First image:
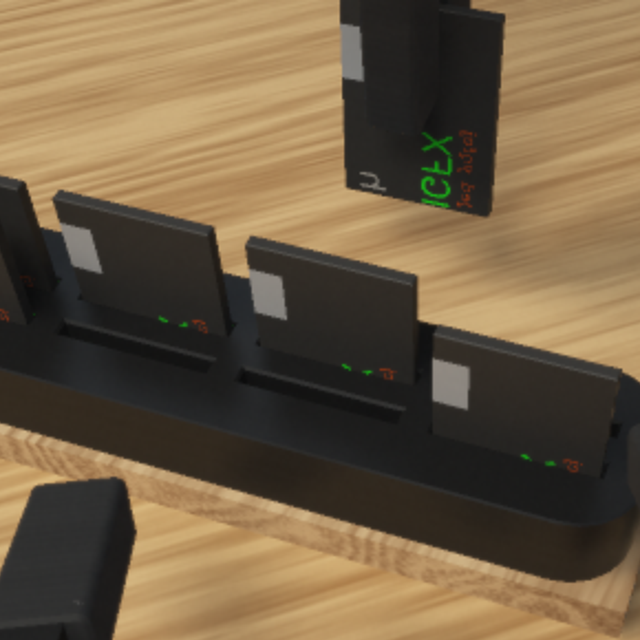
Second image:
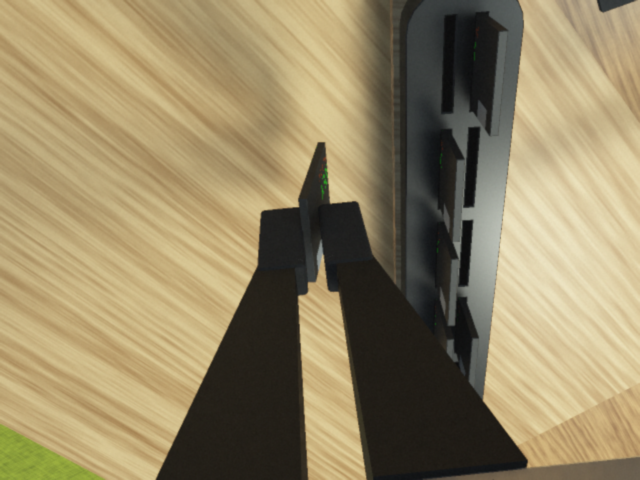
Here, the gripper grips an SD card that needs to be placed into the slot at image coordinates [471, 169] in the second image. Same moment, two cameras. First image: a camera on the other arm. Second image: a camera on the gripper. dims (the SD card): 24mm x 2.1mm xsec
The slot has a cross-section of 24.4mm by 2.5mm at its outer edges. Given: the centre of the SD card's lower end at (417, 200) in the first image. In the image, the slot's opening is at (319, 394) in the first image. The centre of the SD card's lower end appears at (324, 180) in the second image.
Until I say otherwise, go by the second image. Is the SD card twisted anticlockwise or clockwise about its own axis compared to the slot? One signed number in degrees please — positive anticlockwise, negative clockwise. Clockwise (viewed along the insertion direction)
0

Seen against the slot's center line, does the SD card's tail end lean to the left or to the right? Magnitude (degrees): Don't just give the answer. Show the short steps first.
Leading end at (324, 180)
30 mm back along its center line: (308, 238)
If it were straight, that would be at (324, 235)
The difference has a component of 16.1 px to the left
At about 4.09 px/mm, that's 16.1 / 4.09 = 3.9 mm
Its tail end leans asin(3.9 / 30) = 7° that way, so its leading end points to the right
=> 7° left
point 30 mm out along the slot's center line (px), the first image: (302, 233)
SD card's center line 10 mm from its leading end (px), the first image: (418, 143)
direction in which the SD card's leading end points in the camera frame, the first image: [0.00, 0.67, 0.74]
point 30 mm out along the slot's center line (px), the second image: (499, 222)
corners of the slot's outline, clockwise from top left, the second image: (469, 128), (478, 127), (473, 206), (464, 206)
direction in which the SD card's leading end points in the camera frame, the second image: [0.14, -0.56, 0.82]
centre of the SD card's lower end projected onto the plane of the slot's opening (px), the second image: (324, 178)
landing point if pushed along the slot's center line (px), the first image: (418, 207)
